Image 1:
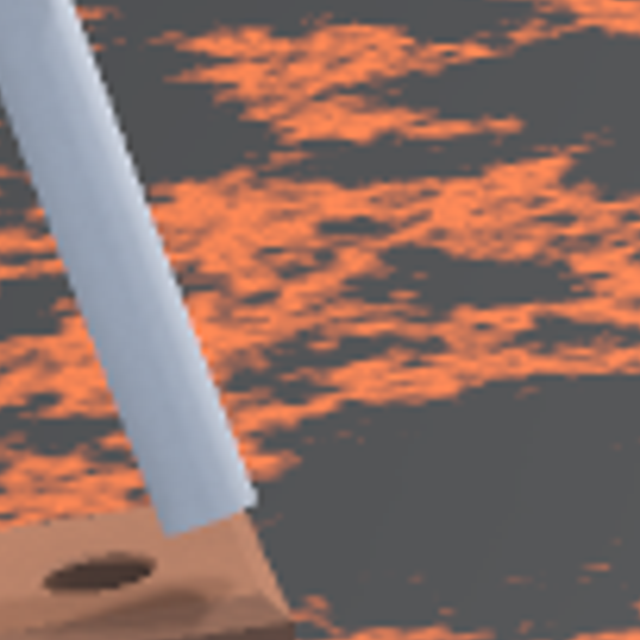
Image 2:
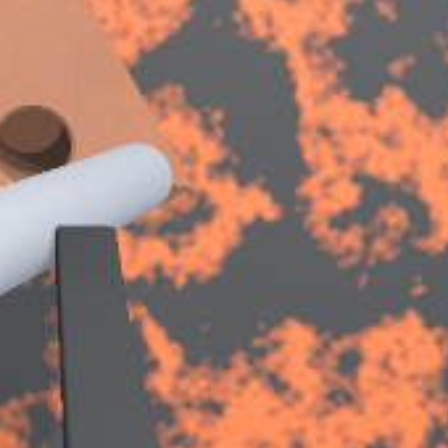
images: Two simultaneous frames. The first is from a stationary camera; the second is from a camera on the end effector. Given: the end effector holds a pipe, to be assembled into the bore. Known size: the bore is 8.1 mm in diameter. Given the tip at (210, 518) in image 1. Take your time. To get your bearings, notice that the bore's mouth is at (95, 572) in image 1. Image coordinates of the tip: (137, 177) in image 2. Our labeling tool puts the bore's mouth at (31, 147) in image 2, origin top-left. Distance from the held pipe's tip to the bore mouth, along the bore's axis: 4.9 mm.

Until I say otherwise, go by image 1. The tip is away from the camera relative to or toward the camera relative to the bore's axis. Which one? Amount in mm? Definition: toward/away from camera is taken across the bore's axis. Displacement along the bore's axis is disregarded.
6.5 mm toward
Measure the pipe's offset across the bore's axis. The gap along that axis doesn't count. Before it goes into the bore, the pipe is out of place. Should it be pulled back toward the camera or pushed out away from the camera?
Pushed out
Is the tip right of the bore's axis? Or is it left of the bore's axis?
right
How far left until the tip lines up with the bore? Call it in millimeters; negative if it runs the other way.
8.5
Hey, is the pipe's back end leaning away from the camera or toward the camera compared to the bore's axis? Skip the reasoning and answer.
away
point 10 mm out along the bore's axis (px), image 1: (78, 438)
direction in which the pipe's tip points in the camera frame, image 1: [0.34, 0.93, 0.11]
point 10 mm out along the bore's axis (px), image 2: (33, 164)
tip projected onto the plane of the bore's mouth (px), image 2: (133, 169)
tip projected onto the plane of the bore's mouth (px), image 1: (218, 584)
